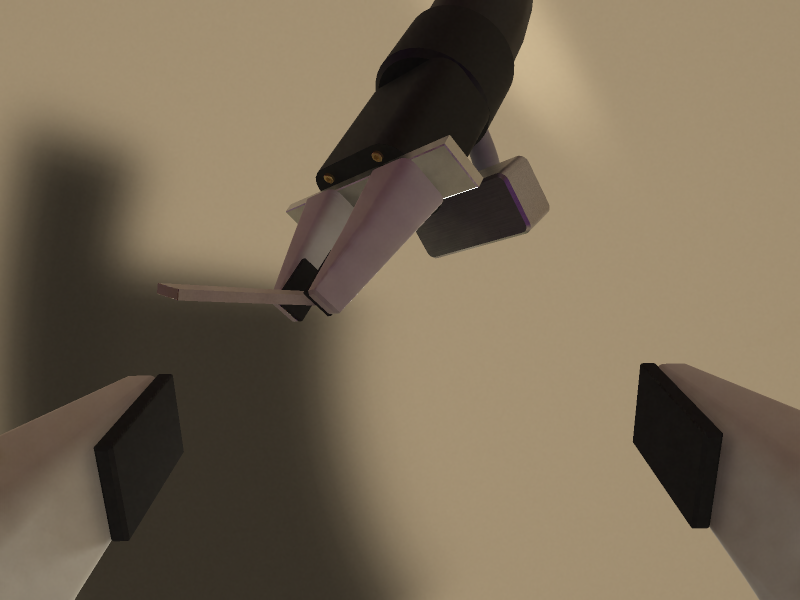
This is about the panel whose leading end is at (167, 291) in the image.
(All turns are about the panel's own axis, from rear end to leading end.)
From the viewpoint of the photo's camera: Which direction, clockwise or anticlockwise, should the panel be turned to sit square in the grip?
Anticlockwise

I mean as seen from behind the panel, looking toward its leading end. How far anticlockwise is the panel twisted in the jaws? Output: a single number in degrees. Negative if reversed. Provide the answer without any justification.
15

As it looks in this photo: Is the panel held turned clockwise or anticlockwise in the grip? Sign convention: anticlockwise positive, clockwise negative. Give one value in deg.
-15

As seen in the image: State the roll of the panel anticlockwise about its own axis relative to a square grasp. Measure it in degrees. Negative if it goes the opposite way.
-15

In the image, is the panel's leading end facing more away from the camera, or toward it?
Toward
